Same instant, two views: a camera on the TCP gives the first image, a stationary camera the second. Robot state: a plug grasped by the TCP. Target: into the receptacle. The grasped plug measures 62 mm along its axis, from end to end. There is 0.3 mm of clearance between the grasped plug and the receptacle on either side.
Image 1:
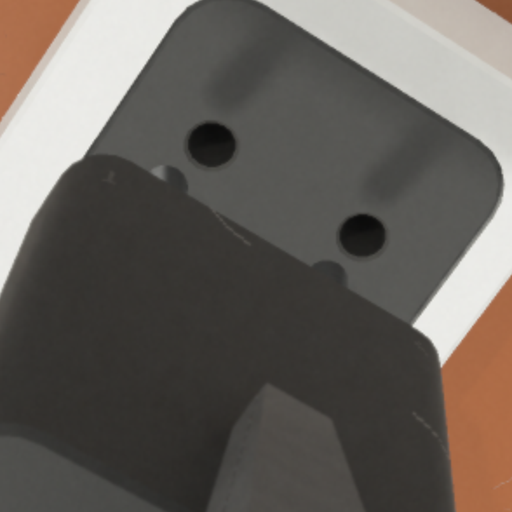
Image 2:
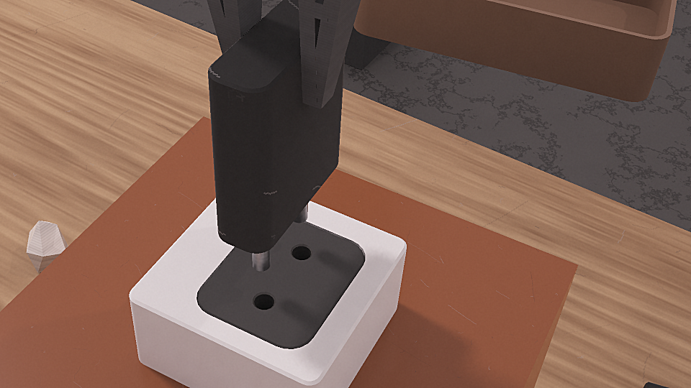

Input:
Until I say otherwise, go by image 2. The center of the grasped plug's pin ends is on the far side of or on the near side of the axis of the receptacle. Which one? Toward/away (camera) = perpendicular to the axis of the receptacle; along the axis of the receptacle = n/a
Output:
far side

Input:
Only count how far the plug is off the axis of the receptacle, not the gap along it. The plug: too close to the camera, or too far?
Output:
Too far

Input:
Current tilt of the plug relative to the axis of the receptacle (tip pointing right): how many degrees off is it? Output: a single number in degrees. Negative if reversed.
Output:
1

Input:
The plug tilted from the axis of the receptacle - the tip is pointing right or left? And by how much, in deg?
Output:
1° right

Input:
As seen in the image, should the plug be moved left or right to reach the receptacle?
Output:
Right

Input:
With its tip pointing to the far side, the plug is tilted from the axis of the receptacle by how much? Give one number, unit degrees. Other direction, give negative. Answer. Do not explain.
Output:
0

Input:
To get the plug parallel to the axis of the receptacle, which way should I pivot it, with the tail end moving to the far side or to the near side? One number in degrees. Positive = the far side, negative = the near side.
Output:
0
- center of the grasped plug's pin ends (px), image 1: (247, 231)
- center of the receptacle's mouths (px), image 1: (288, 192)
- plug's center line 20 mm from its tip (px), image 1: (234, 325)
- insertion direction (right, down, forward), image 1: [-0.07, -0.31, 0.95]
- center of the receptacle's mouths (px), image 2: (283, 275)
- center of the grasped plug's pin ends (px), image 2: (280, 241)
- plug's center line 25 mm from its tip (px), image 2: (281, 167)
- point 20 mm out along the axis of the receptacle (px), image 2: (284, 221)
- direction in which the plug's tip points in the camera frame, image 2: [-0.05, 0.73, 0.68]
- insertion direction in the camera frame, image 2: [-0.06, 0.72, 0.69]
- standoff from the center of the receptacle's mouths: 8.7 mm
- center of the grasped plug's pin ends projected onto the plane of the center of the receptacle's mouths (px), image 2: (280, 264)
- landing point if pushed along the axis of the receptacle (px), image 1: (251, 197)
